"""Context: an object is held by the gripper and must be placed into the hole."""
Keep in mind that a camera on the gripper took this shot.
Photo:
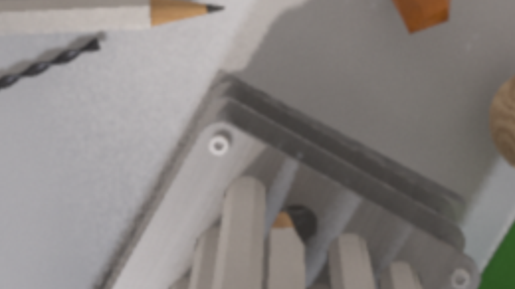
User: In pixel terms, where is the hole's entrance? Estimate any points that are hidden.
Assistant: [296, 225]
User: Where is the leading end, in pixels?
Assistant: [282, 209]
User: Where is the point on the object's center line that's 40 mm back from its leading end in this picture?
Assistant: [281, 283]
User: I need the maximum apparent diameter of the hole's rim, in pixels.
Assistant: 43 px
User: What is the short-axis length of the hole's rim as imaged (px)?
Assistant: 42 px
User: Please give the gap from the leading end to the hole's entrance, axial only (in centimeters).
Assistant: 0.02 cm
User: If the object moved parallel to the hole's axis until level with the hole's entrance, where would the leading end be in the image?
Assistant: [282, 209]
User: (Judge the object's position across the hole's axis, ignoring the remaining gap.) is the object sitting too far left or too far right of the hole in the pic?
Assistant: too far left
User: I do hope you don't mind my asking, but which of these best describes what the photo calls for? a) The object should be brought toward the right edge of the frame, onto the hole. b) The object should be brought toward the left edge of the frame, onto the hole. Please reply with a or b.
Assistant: a
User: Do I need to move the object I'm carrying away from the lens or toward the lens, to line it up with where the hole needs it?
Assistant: I need to move it away from the lens.
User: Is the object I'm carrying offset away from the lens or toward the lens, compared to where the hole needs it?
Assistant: It's offset toward the lens.
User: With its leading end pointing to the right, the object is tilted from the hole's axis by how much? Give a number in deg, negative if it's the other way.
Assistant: 1
